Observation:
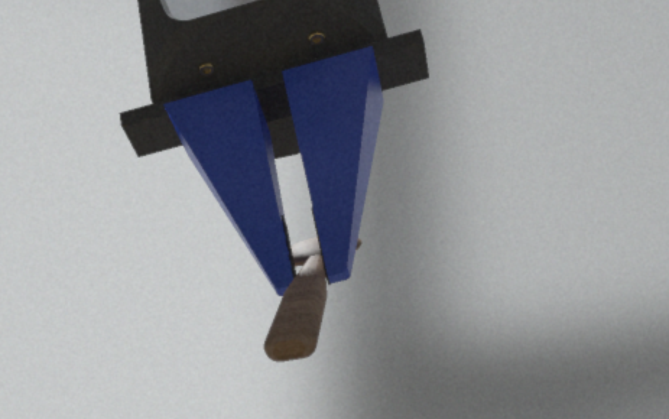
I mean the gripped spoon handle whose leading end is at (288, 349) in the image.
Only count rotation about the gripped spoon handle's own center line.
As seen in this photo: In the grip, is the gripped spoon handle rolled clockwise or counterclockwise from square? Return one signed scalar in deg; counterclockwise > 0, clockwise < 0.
-4
